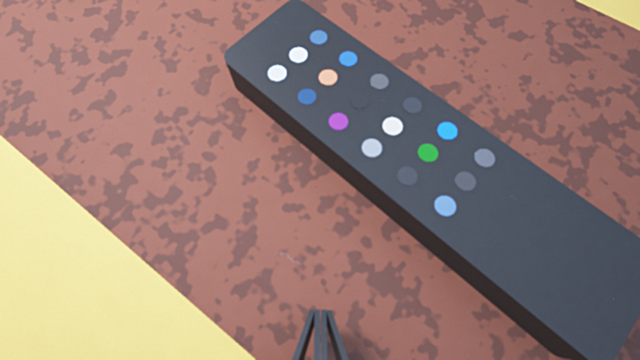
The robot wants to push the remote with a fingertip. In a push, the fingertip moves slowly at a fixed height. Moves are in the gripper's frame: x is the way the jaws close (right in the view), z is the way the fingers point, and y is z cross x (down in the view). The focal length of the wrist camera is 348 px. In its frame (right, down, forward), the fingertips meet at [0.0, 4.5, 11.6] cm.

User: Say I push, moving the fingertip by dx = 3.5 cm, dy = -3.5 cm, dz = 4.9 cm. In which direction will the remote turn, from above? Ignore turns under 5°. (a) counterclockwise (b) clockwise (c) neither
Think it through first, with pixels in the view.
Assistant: The push goes from [320, 316] to [410, 152].
In the view, it goes mostly up.
The center of mass is at [412, 156].
The push's line passes through the center of mass.
Pushing up, through the center of mass, slides it with almost no turn.
Answer: c
